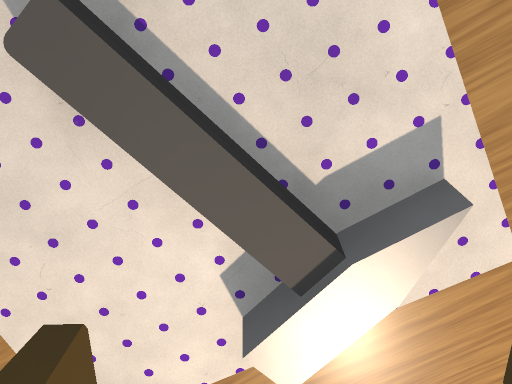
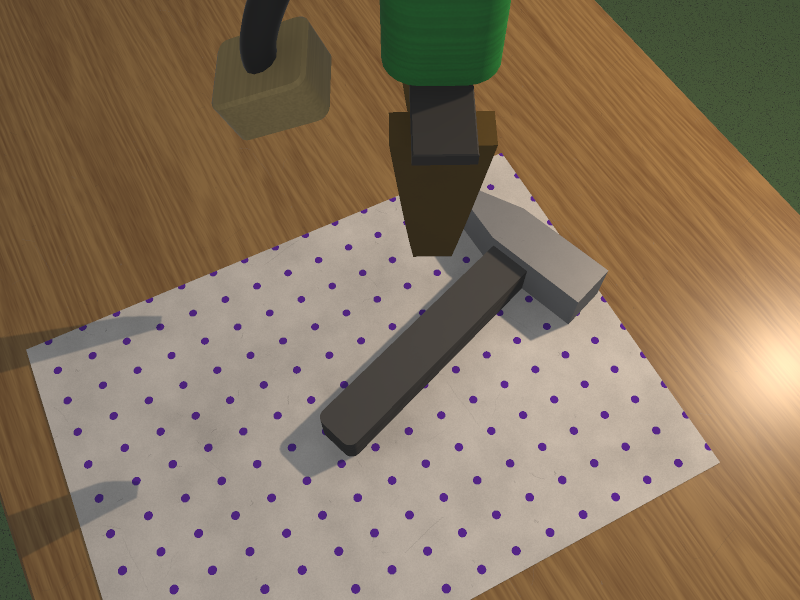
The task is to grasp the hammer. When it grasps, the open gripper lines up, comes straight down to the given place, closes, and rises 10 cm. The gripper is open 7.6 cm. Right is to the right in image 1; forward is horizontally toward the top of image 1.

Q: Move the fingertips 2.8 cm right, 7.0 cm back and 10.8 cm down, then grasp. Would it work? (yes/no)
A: no

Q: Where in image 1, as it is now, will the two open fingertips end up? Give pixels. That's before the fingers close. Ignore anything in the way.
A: (246, 315) and (417, 311)

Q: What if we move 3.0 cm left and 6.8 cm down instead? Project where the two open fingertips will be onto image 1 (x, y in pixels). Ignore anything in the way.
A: (57, 209) and (302, 206)
